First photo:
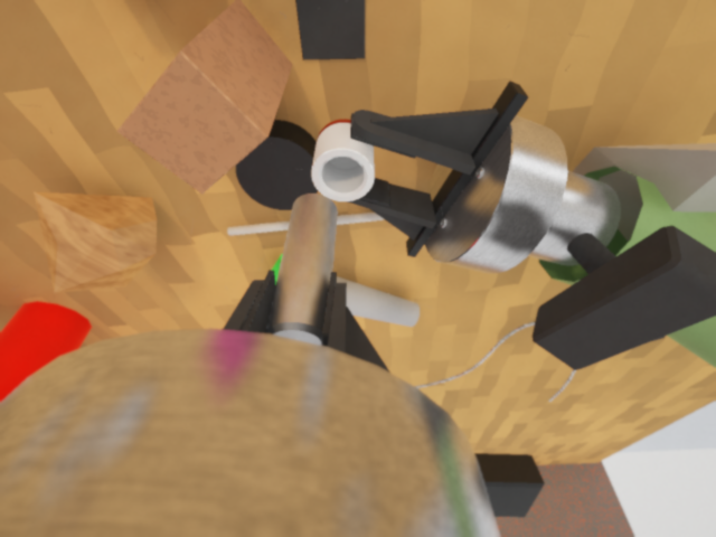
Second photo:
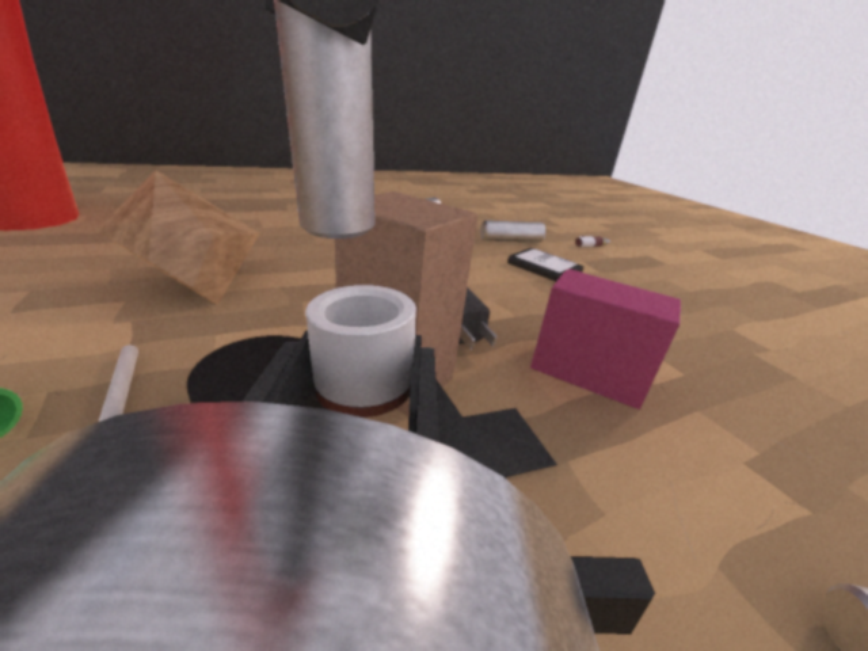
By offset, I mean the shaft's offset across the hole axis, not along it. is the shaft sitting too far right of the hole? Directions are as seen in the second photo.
no

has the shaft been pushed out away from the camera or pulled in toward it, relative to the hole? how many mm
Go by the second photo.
pushed out away from the camera, 10.4 mm

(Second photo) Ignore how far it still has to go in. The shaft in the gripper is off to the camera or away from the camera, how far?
Away from the camera, 10.4 mm.

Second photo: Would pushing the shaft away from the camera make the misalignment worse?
Yes
